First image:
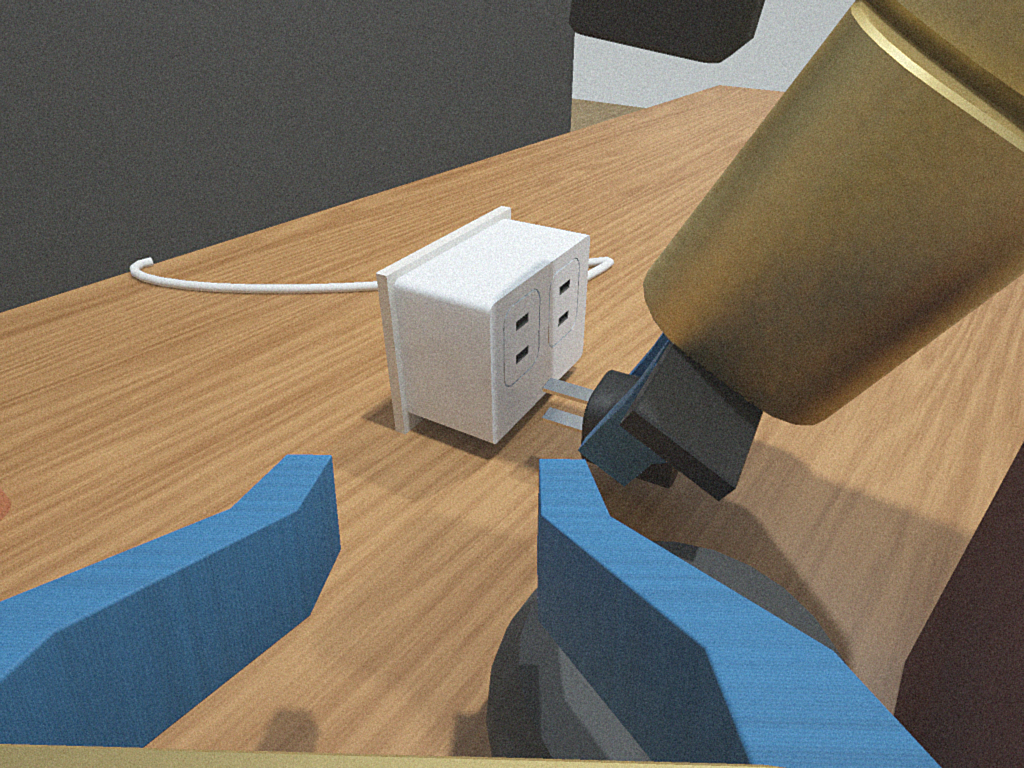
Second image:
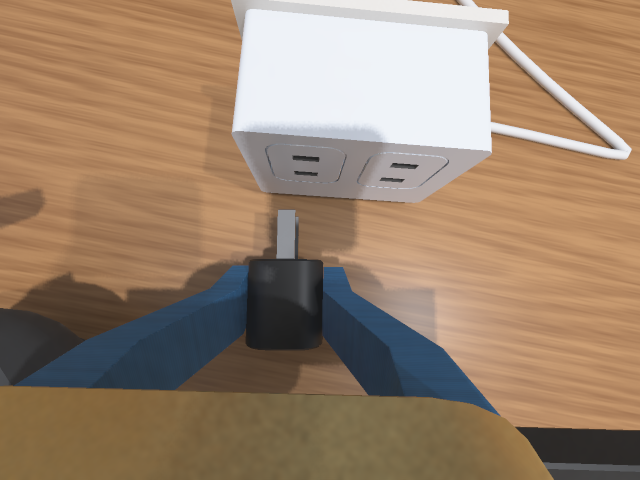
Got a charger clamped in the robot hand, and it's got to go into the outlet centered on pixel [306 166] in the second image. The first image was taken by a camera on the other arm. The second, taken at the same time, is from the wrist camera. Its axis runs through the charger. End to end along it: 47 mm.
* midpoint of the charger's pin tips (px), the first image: (545, 399)
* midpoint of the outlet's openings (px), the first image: (522, 338)
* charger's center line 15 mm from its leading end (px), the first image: (587, 411)
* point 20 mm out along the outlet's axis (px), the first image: (576, 353)
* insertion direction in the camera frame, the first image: [-0.86, -0.28, 0.43]
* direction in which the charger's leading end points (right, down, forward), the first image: [-0.89, -0.27, 0.38]
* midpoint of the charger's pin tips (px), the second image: (289, 213)
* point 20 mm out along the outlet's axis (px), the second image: (301, 225)
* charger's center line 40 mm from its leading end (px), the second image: (286, 319)
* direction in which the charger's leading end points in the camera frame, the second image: [0.01, -0.99, 0.13]
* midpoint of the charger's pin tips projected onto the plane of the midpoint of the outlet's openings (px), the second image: (291, 182)
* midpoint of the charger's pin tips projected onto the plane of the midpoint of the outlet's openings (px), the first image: (513, 389)

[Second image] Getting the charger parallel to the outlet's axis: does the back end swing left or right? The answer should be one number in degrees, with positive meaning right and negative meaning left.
-3

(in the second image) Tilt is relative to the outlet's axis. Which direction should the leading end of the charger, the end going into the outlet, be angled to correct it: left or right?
right

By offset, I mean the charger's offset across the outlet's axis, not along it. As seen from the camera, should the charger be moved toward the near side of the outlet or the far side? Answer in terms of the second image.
near

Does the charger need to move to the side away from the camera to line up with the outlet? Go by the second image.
No

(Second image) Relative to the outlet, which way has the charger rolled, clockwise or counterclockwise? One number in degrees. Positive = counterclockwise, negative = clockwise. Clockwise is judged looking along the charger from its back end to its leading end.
4
